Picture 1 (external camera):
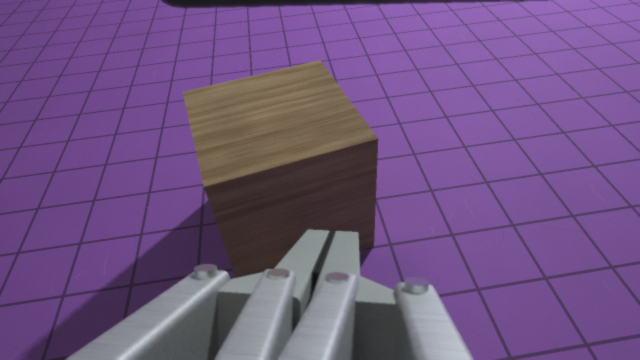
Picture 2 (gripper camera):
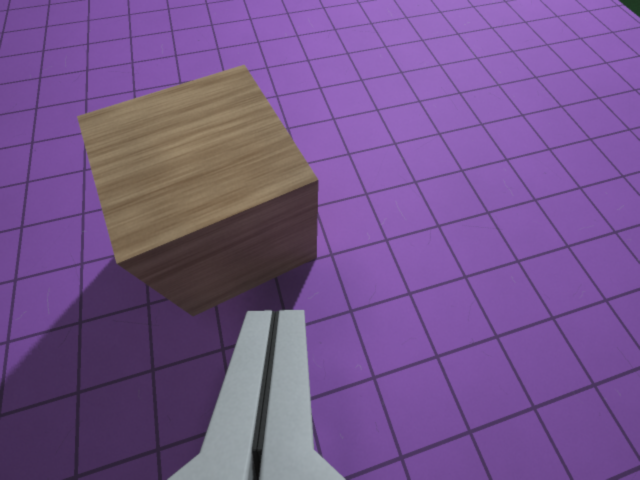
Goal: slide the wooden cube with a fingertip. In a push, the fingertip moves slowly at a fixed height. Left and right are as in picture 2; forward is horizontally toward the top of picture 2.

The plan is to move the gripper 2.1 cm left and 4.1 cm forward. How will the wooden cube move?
It slides along with almost no turn.
